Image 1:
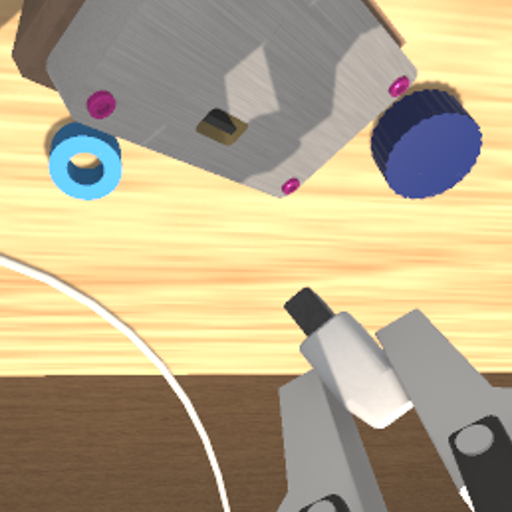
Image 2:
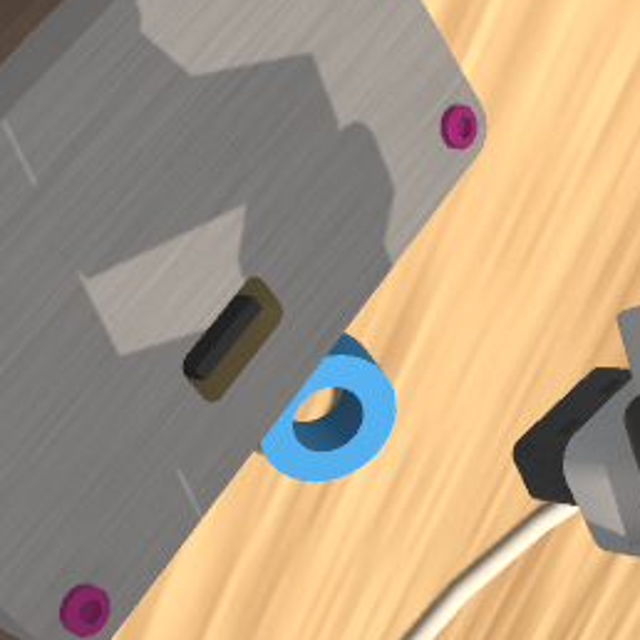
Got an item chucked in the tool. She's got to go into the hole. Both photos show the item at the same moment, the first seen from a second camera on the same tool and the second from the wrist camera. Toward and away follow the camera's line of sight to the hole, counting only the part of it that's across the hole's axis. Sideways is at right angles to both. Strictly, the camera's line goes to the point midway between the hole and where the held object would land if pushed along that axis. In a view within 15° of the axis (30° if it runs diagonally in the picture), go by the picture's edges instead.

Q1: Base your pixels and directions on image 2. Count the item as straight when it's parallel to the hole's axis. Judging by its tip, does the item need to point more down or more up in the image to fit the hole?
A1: up
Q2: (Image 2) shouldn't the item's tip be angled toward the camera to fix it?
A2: yes
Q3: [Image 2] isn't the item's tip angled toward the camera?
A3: no
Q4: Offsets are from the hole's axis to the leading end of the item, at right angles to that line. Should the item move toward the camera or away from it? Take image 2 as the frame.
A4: toward
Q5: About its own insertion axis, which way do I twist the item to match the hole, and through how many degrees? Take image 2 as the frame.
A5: Counterclockwise, through 14 degrees.
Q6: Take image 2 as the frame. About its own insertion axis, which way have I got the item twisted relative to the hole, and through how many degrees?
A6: Clockwise, through 14 degrees.
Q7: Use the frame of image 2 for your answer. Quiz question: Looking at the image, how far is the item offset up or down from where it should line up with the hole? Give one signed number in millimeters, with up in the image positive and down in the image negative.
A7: -3 mm
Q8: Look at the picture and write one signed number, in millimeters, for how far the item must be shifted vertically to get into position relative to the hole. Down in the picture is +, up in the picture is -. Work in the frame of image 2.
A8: -3 mm
